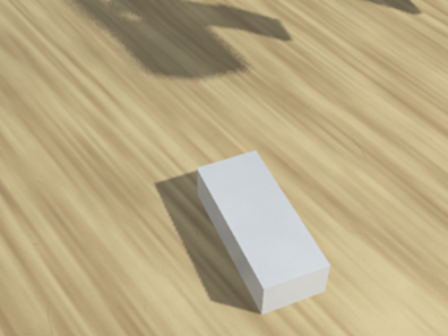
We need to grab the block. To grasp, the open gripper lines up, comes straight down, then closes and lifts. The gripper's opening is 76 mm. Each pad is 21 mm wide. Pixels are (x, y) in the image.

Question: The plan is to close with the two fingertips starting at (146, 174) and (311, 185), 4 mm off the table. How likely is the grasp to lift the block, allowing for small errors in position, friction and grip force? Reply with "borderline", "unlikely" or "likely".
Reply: borderline
